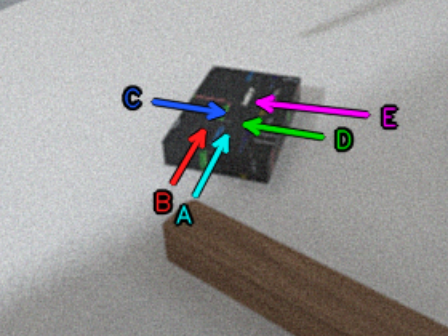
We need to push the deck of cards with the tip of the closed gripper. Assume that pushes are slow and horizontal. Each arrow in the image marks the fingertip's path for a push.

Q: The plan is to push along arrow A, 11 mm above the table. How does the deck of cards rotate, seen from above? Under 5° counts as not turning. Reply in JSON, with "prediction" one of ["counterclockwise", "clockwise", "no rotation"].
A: {"prediction": "no rotation"}
